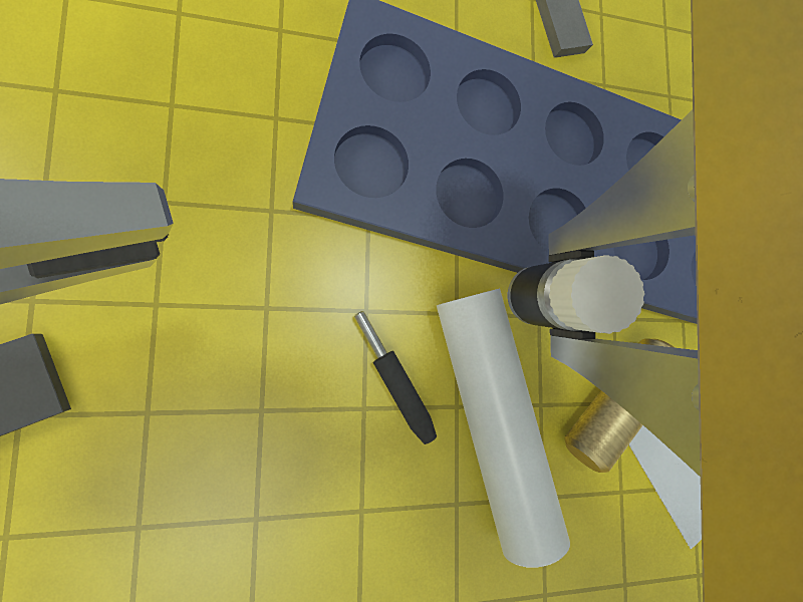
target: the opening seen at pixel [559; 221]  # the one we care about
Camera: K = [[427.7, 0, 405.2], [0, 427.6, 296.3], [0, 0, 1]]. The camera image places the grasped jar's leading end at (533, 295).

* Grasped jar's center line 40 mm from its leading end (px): (596, 294)
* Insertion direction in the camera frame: [-0.23, 0.11, 0.97]
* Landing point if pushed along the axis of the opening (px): (517, 298)

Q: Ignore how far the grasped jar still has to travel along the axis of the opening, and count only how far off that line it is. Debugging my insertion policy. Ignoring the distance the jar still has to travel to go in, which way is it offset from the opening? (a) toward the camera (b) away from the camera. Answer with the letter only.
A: a

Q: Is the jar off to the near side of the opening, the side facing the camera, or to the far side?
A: near

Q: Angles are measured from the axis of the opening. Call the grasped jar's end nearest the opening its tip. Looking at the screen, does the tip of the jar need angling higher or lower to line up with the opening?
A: Lower

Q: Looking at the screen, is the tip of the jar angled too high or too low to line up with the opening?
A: Too high

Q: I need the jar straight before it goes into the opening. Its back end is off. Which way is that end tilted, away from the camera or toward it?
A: Toward the camera.

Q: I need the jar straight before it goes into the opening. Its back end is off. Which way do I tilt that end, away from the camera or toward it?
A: Away from the camera.
